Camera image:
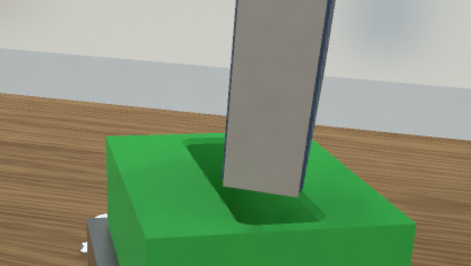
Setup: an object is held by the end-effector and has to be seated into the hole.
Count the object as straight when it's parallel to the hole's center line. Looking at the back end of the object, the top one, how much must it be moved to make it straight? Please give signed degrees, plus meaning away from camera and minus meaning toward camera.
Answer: +13.5°
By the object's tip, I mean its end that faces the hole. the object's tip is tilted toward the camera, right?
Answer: no
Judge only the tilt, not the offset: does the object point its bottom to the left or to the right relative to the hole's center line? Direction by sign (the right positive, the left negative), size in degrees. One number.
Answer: -2.7
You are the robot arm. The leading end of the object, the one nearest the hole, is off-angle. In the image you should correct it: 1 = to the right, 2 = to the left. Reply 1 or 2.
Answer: 1
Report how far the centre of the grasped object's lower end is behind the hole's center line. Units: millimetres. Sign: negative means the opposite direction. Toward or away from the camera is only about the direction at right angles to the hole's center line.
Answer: -5.1
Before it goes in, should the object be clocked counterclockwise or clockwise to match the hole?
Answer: counterclockwise
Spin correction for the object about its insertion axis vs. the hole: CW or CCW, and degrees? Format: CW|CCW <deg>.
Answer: CCW 22.6
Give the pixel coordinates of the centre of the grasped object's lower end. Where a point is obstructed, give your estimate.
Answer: (278, 119)
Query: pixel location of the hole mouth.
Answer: (244, 174)
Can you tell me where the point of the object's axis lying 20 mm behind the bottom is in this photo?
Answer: (286, 60)
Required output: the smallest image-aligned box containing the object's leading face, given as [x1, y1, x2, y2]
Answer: [222, 61, 322, 196]
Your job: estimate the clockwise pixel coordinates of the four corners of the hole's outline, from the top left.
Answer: (184, 139), (245, 137), (323, 219), (243, 223)
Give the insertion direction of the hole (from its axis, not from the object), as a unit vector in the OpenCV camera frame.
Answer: [-0.03, 0.91, 0.41]
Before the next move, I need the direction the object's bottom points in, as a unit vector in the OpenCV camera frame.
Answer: [-0.06, 0.79, 0.61]
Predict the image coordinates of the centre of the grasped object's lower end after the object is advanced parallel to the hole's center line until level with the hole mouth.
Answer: (274, 180)
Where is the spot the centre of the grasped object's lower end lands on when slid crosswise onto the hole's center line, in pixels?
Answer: (247, 114)
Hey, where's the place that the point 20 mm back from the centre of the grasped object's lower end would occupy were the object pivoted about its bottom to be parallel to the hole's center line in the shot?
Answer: (283, 55)
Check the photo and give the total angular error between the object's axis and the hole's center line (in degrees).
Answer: 13.8
